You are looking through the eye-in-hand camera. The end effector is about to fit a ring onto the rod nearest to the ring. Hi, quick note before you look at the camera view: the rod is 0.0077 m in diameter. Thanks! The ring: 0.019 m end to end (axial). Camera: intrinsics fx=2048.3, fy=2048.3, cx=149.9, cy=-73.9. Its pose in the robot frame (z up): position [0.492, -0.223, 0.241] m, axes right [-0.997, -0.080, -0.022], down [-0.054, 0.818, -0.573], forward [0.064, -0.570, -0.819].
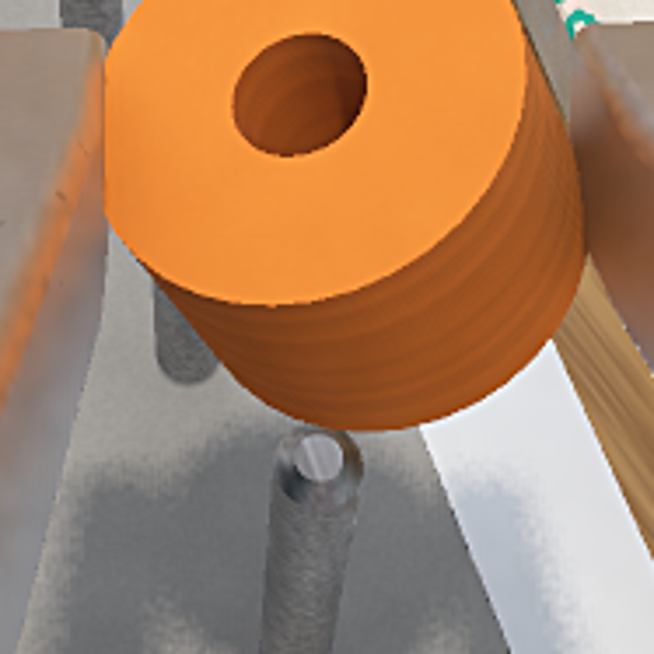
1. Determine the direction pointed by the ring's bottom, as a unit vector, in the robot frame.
[-0.34, 0.01, -0.94]
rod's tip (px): (319, 457)
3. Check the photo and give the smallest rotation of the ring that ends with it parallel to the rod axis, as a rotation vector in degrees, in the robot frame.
[0, -20, 0]
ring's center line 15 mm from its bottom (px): (319, 128)
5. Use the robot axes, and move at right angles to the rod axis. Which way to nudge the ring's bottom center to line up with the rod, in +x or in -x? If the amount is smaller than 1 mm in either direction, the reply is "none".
+x
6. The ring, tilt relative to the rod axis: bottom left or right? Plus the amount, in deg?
right, 20°
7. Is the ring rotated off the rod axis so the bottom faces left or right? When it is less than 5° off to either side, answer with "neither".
right
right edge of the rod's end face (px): (343, 462)
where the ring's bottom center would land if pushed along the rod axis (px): (348, 467)
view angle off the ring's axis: 31°
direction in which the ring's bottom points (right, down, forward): [0.36, 0.56, 0.75]
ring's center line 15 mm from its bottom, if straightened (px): (402, 128)
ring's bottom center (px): (385, 237)
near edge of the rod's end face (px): (315, 481)
